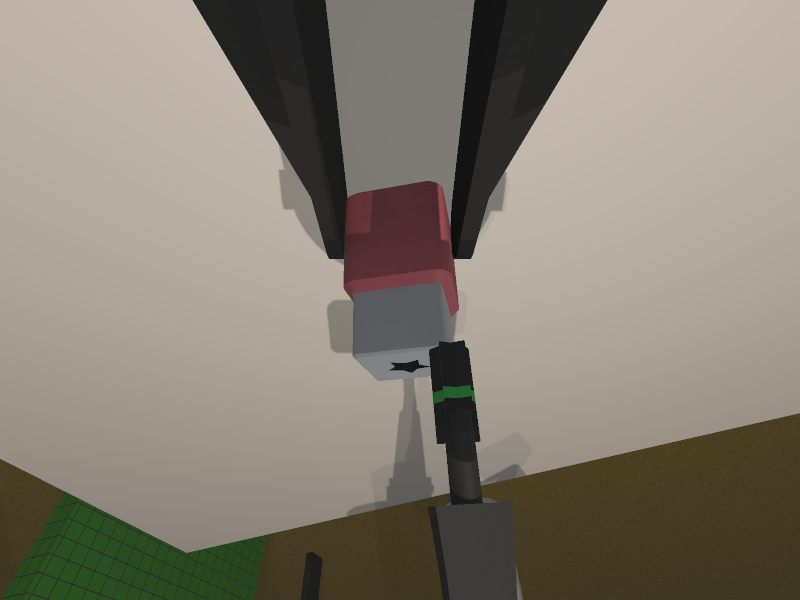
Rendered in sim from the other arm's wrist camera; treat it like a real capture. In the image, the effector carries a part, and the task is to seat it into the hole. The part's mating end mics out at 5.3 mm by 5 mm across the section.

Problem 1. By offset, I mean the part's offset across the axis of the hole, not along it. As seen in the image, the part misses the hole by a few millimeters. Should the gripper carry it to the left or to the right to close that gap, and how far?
To the left, 5.9 mm
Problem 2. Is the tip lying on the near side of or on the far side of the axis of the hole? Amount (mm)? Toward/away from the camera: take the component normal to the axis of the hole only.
8.5 mm to the near side
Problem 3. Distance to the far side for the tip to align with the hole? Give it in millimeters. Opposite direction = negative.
8.5
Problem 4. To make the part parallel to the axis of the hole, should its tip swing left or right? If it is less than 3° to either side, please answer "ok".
ok
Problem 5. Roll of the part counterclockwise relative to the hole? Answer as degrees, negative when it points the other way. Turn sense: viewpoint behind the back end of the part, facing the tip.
-13
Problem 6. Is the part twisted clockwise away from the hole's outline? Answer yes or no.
Yes
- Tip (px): (449, 346)
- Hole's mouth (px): (407, 366)
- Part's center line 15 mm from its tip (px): (463, 470)
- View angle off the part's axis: 71°
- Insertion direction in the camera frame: [-0.04, -0.90, 0.44]
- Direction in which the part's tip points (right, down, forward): [-0.05, -0.90, 0.44]
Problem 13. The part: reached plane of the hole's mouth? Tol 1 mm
Yes
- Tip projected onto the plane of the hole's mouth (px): (449, 345)
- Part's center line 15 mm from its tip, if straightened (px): (460, 471)
